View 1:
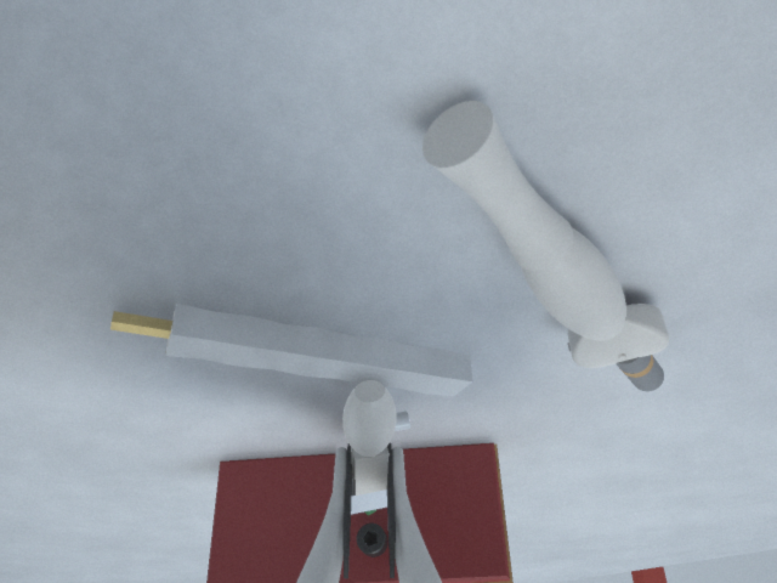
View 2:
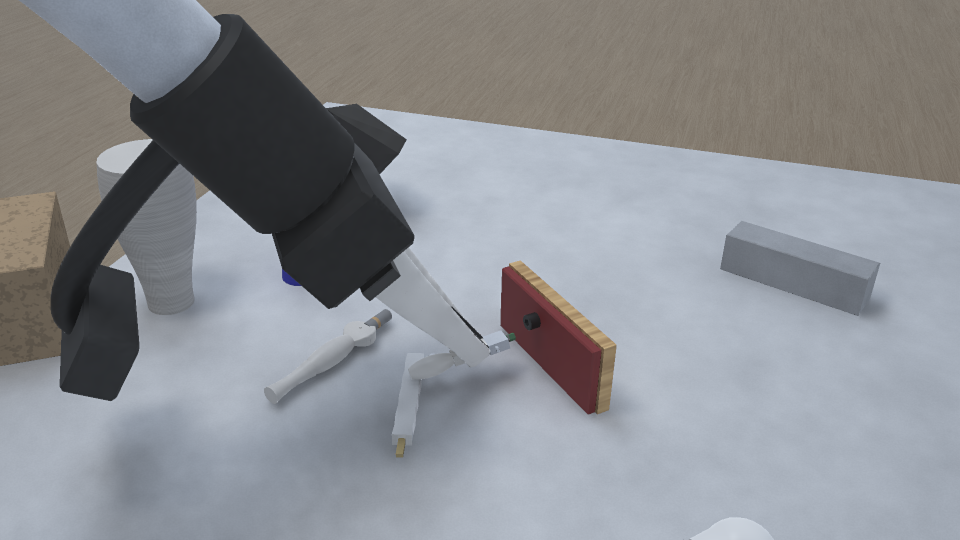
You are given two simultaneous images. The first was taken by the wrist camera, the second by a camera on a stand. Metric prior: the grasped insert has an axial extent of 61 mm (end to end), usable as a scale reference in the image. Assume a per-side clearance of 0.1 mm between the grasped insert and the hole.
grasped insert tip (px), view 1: (369, 508)
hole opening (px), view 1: (370, 538)
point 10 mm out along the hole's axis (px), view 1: (365, 531)
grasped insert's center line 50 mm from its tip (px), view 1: (369, 417)
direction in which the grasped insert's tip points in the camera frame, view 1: [-0.02, 0.67, 0.74]
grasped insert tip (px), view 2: (514, 335)
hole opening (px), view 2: (526, 322)
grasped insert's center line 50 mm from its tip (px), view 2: (428, 367)
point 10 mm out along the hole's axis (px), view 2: (511, 327)
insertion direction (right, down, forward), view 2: [0.88, -0.24, 0.41]
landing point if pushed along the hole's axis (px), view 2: (525, 332)
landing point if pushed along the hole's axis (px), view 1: (372, 513)
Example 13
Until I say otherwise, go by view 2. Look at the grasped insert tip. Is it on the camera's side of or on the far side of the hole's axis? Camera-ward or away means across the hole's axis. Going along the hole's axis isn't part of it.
far side
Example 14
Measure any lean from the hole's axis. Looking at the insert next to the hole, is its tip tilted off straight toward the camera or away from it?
Its tip is tilted off toward the camera.
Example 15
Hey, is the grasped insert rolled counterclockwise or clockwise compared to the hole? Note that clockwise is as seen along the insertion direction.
counterclockwise
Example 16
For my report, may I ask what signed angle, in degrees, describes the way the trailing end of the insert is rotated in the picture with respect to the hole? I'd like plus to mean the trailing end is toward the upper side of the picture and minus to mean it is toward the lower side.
-2°
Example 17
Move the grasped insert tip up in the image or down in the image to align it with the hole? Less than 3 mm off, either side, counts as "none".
up
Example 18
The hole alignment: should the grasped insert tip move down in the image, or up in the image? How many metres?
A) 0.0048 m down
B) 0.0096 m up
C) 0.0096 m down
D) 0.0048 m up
D
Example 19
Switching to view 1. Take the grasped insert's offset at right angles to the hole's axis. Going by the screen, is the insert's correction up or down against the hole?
The correction is down on the screen.
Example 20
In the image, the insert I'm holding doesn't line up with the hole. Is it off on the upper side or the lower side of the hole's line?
upper
